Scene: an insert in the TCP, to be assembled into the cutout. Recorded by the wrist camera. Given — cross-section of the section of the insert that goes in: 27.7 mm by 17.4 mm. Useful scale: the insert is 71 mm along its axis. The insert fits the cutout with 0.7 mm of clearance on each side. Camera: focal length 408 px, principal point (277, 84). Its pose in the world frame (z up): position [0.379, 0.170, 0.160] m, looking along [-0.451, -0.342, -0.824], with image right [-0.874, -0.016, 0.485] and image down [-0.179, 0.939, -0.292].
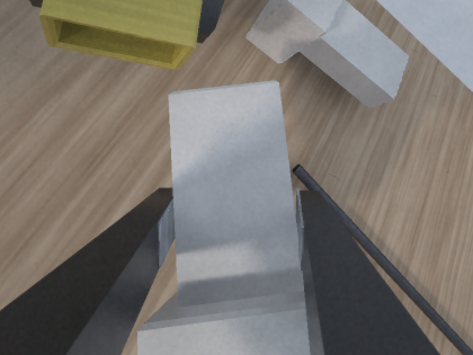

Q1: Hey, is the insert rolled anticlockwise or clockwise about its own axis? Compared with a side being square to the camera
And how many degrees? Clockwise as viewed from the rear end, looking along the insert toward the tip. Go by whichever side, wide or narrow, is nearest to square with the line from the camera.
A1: Anticlockwise, 5 deg

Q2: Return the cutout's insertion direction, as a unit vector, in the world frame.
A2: [-0.02, -0.99, 0.10]

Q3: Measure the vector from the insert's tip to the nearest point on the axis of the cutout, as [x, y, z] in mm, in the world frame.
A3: [28.8, -0.7, -2.4]

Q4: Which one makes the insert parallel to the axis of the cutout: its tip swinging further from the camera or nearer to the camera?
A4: Nearer

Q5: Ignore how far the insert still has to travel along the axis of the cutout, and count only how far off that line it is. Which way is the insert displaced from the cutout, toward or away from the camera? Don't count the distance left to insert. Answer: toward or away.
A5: away

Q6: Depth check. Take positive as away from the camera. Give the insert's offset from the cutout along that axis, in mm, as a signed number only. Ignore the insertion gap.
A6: +4.1

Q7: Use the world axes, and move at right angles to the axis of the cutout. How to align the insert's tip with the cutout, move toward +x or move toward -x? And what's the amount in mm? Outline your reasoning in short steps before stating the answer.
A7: Move to the right ≈ -28.6 mm, along [-0.97, 0.04, 0.22]
Move further from the camera ≈ -4.1 mm, along [-0.23, -0.10, -0.97]
x: -28.6 × -0.97 + -4.1 × -0.23 = 28.7 mm
Answer: +x, 28.7 mm

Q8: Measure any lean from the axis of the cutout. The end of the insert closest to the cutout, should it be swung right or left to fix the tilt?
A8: It should be swung right.

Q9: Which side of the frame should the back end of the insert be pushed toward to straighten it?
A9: Left

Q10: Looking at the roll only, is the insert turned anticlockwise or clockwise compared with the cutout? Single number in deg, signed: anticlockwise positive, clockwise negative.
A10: +24

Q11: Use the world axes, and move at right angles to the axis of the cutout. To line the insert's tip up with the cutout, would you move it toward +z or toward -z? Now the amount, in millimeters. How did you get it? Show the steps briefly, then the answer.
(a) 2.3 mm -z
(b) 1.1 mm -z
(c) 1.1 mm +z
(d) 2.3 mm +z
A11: Move to the right ≈ -28.6 mm, along [-0.97, 0.04, 0.22]
Move further from the camera ≈ -4.1 mm, along [-0.23, -0.10, -0.97]
z: -28.6 × 0.22 + -4.1 × -0.97 = -2.3 mm
Answer: a
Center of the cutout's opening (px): (119, 46)
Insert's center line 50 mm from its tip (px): (245, 295)
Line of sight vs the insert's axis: 75 deg
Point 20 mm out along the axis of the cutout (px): (104, 126)
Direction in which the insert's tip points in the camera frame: [-0.12, -0.96, 0.27]
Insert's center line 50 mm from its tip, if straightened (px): (204, 296)
